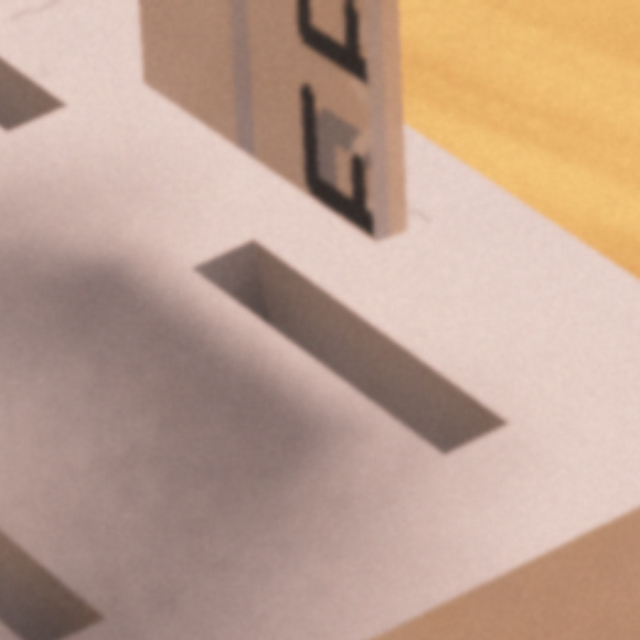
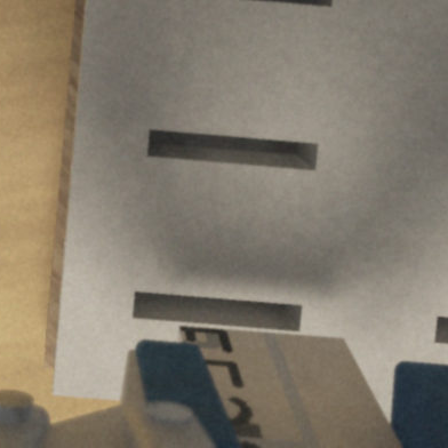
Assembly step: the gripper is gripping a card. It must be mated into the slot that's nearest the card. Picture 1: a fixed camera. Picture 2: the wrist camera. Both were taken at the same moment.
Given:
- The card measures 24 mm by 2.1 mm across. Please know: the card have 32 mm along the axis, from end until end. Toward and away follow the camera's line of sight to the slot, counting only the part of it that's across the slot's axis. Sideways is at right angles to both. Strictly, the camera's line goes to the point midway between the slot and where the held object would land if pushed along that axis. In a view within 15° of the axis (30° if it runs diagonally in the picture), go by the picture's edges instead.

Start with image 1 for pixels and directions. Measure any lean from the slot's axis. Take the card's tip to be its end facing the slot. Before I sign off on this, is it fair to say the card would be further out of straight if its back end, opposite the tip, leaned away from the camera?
Yes
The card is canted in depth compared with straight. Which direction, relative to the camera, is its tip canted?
Toward the camera
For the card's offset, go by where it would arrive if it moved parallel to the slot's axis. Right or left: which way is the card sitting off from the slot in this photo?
left
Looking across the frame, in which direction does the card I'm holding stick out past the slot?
To the left.
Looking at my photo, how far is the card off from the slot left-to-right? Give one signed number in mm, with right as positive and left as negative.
-2 mm
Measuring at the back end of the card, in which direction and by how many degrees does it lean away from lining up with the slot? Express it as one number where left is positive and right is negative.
-6.3°
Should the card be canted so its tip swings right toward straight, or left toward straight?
Right
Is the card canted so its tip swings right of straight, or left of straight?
Left
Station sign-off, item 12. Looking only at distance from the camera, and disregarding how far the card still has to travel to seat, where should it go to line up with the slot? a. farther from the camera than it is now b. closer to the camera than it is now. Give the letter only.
b
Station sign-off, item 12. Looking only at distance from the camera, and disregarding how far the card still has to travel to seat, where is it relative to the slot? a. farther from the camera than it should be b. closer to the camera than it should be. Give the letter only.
a
